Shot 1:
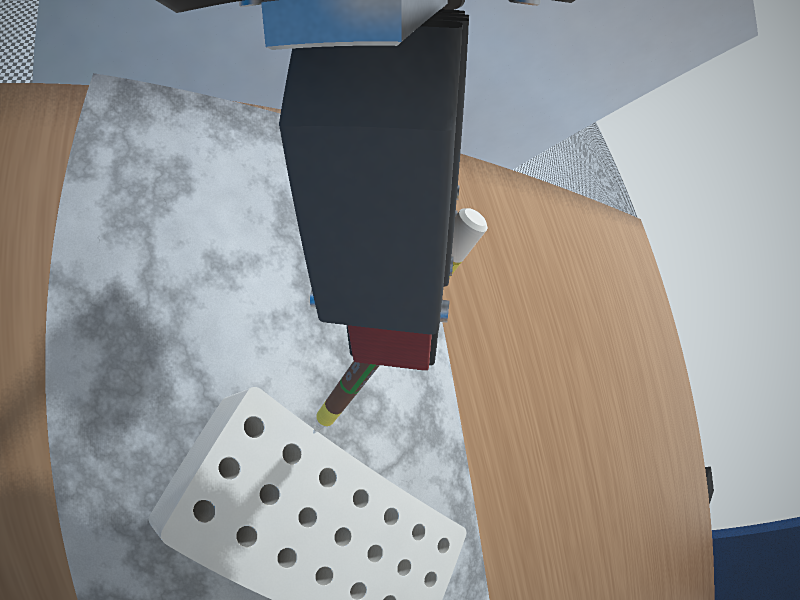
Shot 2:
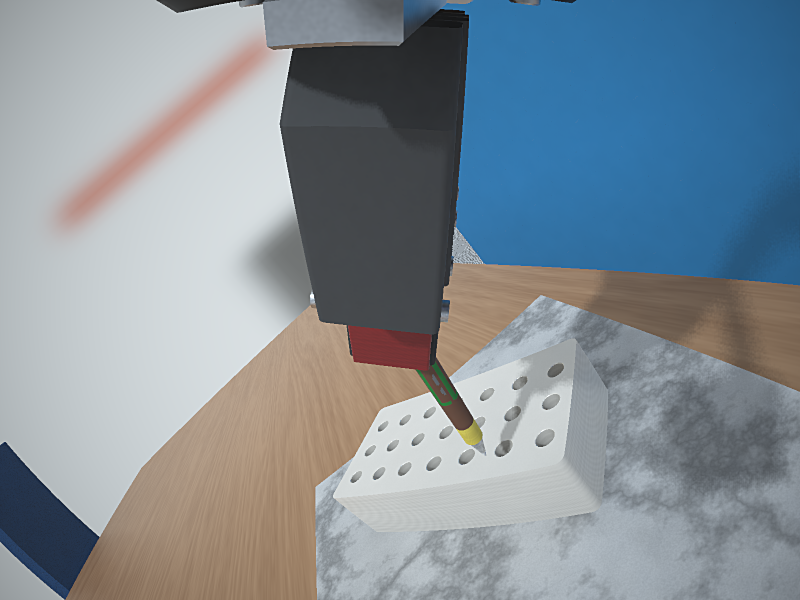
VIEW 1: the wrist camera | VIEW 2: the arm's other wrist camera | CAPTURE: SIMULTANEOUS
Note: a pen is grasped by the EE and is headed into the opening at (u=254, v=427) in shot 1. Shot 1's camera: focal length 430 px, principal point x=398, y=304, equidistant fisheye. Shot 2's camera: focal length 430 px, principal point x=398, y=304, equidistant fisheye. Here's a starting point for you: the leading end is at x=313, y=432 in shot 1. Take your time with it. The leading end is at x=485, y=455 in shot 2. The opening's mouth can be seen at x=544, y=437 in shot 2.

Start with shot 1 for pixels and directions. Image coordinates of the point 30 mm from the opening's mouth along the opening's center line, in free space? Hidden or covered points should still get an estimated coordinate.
x=281, y=423
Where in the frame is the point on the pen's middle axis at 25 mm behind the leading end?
x=331, y=409
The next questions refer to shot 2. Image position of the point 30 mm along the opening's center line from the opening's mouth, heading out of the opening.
x=509, y=393
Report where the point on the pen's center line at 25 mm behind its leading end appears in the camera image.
x=466, y=426
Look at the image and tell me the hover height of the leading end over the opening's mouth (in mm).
9.9 mm
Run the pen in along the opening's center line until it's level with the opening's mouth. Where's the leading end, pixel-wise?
x=497, y=467
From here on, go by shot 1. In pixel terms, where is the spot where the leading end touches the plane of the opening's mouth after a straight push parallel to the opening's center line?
x=303, y=433
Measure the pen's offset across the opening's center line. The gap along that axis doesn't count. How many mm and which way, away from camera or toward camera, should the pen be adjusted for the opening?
24.2 mm toward the camera.
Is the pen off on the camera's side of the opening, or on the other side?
the other side
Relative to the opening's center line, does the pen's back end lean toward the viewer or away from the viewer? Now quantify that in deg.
toward, 8°
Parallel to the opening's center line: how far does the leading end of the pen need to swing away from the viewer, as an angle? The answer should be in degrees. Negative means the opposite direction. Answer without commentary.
-8
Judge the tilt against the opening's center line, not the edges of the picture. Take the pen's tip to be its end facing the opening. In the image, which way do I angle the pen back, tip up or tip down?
Tip up
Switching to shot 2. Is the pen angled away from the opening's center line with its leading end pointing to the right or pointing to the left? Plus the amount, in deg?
left, 7°
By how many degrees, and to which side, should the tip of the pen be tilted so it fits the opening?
7° to the right
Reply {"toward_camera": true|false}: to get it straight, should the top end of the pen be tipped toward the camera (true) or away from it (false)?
{"toward_camera": false}
